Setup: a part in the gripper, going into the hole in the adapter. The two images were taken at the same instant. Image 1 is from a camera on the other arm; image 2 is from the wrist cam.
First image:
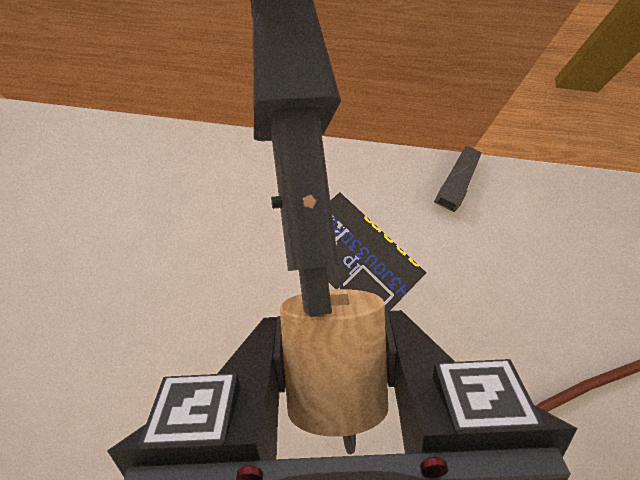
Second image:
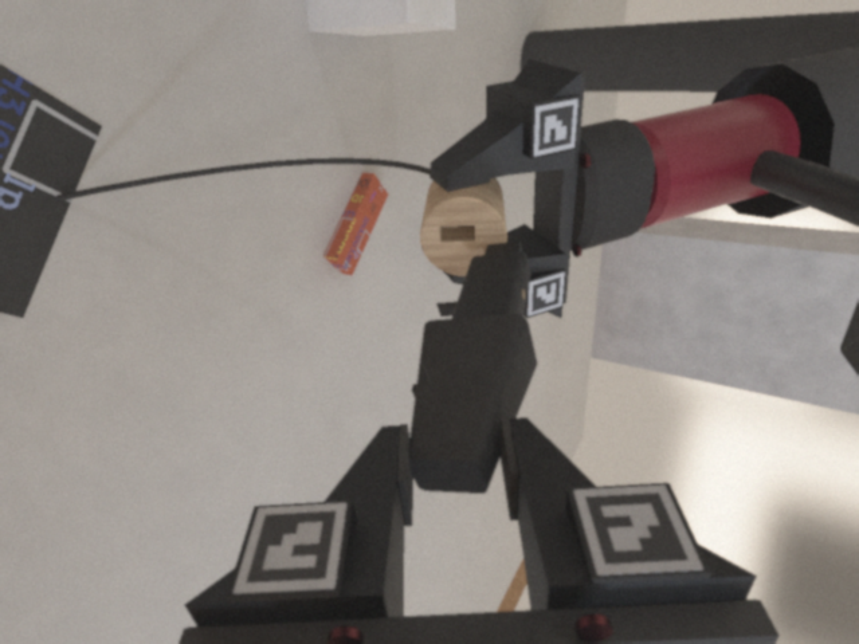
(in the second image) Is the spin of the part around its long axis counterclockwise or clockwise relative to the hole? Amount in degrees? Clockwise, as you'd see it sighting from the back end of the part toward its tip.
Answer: 11° counterclockwise
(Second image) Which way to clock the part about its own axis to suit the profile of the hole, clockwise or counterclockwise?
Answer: clockwise
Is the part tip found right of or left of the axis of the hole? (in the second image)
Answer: right
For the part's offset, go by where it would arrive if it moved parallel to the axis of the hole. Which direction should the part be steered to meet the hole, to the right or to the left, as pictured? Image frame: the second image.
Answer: It should be steered to the left.
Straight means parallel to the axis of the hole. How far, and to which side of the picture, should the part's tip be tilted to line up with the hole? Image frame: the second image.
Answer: 10° to the left
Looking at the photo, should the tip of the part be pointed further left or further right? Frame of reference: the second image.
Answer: It should be pointed further left.
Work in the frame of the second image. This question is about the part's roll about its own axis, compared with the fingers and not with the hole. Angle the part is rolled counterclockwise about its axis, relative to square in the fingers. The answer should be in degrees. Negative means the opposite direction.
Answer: +12
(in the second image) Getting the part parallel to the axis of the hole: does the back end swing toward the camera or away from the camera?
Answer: toward
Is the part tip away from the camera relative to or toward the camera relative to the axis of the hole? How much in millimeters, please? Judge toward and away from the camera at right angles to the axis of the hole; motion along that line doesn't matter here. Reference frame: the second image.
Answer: 5.5 mm away
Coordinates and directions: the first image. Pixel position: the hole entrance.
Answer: x=338, y=299
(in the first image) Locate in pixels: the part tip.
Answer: x=317, y=312
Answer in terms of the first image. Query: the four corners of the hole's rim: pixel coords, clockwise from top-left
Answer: x=328, y=294, x=347, y=293, x=350, y=304, x=328, y=305
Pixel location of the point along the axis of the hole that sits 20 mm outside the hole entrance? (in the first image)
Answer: x=334, y=229
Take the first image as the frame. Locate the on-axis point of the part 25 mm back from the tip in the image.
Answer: x=304, y=212
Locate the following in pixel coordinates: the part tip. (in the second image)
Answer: x=505, y=249
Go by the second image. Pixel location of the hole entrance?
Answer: x=457, y=233
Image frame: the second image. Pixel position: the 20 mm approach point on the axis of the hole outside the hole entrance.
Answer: x=455, y=263
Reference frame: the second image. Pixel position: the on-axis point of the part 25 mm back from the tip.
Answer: x=493, y=294
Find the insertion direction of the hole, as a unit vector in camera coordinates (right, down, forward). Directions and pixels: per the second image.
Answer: [0.07, -0.58, 0.81]
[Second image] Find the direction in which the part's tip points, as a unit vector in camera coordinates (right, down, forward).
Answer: [0.24, -0.63, 0.74]
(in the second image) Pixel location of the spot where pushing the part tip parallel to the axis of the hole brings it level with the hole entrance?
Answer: x=505, y=247
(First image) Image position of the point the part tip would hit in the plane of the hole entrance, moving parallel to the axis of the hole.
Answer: x=317, y=317
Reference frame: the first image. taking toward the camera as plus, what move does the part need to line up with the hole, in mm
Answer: -15.6 mm
